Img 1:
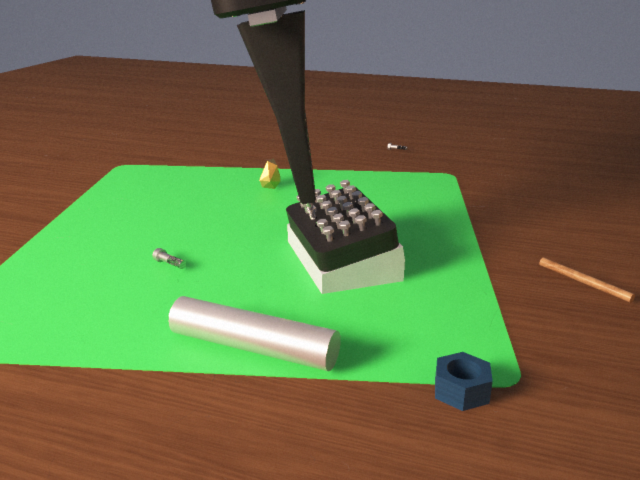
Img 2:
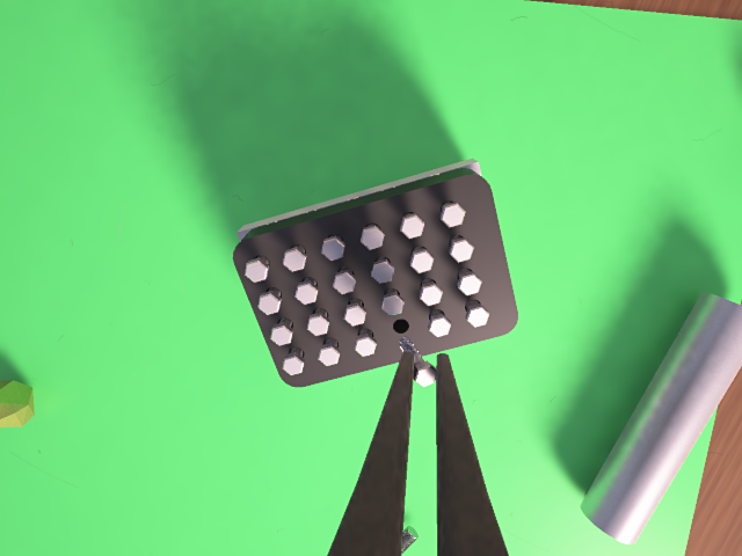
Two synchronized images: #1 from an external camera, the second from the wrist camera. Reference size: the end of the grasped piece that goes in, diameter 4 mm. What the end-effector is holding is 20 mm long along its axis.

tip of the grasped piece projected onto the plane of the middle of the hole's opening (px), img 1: (315, 226)
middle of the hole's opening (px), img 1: (318, 225)
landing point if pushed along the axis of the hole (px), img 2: (403, 332)
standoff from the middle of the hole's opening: 7 mm
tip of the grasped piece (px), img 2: (404, 342)
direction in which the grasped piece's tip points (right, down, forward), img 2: [-0.24, -0.36, 0.90]
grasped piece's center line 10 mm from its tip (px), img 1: (309, 205)
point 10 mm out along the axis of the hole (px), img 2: (402, 340)
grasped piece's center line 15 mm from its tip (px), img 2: (420, 366)

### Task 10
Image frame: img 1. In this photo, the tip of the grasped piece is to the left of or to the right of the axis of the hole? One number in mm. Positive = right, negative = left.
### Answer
-2

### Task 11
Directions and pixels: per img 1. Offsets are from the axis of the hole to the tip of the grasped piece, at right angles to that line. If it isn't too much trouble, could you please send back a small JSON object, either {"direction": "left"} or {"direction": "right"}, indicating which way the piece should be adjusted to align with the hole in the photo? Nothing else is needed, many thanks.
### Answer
{"direction": "right"}
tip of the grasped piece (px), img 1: (313, 217)

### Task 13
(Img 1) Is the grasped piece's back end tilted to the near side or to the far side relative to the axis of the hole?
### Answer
near side
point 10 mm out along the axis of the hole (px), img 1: (315, 211)
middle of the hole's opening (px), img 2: (401, 326)
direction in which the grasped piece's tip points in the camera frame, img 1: [0.21, 0.71, 0.67]

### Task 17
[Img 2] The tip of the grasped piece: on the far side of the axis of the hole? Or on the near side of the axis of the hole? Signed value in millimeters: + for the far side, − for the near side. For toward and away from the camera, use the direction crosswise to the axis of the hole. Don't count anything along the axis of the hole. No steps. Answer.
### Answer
2

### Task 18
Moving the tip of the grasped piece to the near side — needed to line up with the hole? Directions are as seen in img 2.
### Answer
yes

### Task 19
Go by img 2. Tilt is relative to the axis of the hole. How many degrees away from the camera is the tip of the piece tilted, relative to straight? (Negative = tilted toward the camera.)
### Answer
-4°

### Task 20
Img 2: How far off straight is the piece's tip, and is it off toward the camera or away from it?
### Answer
4°, toward the camera
